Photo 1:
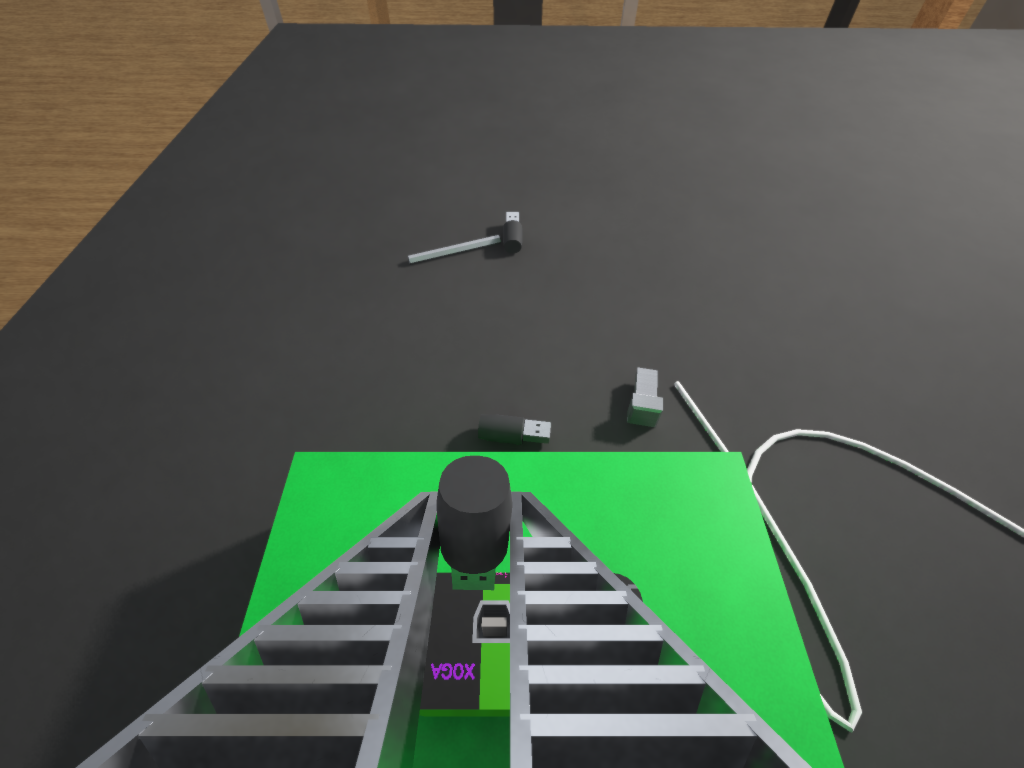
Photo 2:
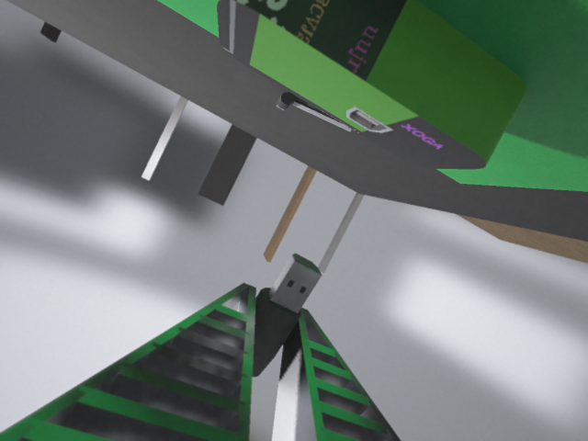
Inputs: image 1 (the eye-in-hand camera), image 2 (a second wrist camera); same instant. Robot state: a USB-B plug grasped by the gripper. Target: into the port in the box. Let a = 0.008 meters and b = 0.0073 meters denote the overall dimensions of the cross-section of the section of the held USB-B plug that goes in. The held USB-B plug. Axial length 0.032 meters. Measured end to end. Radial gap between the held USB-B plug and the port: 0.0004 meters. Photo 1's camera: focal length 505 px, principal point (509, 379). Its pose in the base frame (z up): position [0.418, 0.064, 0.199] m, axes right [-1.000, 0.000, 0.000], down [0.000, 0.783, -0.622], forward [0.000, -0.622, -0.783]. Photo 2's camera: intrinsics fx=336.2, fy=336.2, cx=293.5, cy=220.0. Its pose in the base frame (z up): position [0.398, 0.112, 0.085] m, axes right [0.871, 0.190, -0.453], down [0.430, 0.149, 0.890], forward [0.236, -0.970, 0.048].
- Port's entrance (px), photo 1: (494, 621)
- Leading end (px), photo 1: (474, 571)
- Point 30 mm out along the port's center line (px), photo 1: (490, 586)
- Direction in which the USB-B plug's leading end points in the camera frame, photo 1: [-0.05, 0.70, 0.71]
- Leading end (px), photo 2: (306, 262)
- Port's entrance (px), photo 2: (366, 121)
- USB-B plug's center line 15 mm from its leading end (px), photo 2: (276, 310)
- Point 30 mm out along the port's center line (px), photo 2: (310, 230)
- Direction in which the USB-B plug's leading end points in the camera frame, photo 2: [0.51, -0.85, -0.14]
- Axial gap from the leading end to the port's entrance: 37.6 mm
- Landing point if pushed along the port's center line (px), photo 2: (375, 127)
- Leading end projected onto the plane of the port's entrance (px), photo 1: (482, 619)

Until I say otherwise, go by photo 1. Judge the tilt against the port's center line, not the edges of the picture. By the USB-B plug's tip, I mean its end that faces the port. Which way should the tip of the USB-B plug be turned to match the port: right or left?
Right

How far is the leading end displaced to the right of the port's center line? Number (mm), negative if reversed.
-3.0

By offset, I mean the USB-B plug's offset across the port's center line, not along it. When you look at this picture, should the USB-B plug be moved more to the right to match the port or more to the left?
right

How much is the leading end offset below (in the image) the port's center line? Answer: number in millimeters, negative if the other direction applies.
-0.5

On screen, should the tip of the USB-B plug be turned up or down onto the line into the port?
up

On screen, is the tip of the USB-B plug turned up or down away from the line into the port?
down

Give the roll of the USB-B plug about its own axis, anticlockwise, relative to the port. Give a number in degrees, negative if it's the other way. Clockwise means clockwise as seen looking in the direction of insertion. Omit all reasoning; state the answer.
0

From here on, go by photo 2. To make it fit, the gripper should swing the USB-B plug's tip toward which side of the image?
Left
